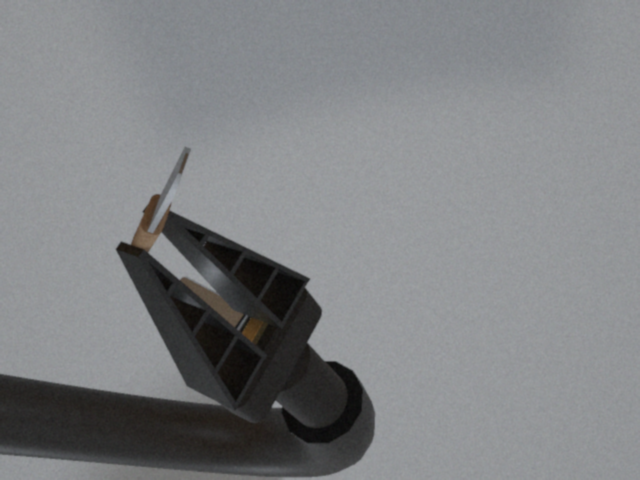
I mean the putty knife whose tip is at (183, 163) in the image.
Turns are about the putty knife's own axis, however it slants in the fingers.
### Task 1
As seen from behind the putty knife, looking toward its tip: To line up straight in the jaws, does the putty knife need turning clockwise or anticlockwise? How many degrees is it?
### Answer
Anticlockwise, 14.5°

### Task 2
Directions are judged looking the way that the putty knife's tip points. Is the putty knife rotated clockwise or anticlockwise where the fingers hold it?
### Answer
Clockwise

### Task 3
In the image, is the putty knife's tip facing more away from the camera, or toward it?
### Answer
Toward
